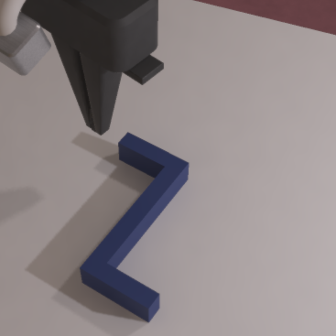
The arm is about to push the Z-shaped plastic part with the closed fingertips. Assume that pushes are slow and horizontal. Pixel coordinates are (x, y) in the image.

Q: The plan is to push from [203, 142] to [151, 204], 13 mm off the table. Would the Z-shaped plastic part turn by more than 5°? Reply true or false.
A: false
